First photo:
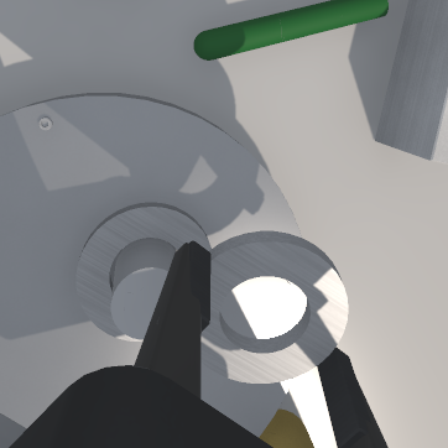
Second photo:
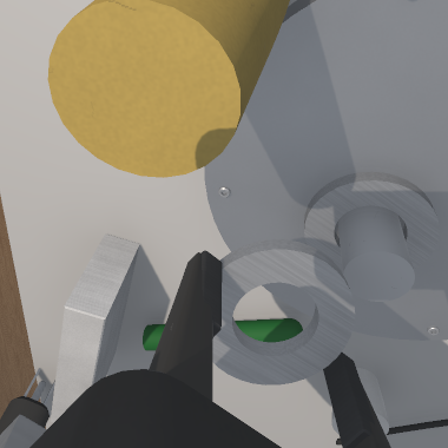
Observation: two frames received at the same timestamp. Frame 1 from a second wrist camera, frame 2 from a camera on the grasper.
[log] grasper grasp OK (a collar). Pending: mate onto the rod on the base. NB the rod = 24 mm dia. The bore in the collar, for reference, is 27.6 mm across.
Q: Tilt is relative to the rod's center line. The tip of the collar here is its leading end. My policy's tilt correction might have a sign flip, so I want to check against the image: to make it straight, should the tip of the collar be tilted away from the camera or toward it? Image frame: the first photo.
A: The tip should be tilted away from the camera.
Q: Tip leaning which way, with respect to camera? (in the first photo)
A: Toward the camera.
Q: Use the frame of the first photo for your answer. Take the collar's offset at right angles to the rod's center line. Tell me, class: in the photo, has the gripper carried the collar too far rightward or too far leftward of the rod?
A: It has carried it too far rightward.
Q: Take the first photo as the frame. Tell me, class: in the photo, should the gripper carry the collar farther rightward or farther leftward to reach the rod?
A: It should carry it farther leftward.
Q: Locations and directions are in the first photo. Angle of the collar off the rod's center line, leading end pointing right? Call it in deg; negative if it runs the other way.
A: 11.8
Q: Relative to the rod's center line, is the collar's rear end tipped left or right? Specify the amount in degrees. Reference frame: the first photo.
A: 11.8 degrees left
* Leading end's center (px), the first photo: [263, 302]
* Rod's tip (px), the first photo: [148, 303]
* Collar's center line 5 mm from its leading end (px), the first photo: [265, 314]
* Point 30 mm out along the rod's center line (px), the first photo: [150, 364]
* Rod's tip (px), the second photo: [378, 277]
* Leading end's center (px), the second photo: [273, 307]
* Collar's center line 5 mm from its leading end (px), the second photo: [275, 318]
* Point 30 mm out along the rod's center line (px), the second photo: [394, 363]
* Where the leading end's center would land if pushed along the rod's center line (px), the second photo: [276, 274]
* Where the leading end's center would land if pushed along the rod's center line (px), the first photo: [252, 281]
